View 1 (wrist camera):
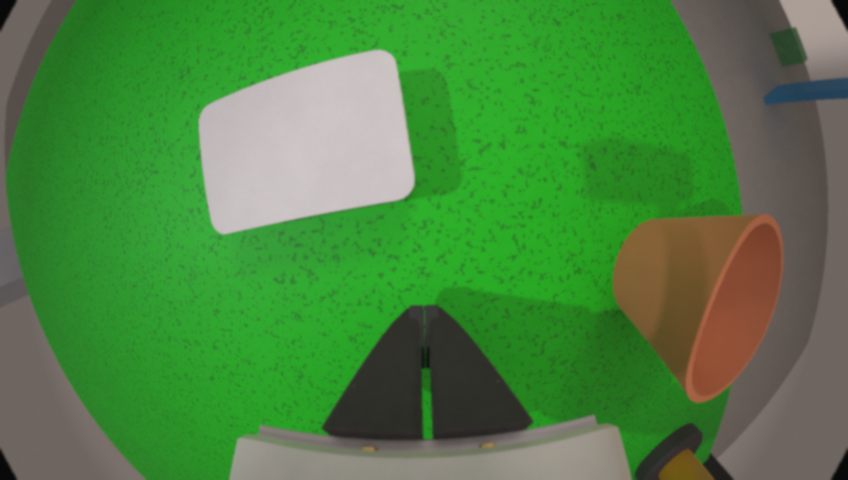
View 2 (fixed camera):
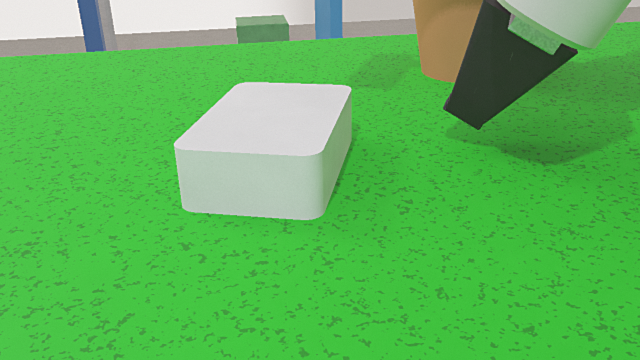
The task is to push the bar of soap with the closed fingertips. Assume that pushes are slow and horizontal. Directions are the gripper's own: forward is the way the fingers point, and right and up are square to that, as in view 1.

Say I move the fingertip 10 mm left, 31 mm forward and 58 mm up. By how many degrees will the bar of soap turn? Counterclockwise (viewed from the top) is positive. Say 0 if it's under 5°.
18

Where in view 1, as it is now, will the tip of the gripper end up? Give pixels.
(393, 164)

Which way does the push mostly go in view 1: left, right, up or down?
up

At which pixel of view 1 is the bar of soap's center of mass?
(301, 146)

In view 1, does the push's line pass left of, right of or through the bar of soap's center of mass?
Right of it

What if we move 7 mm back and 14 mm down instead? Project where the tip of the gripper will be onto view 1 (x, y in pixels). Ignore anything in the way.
(425, 347)

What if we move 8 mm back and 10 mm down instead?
(425, 346)

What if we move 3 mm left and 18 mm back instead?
(417, 353)
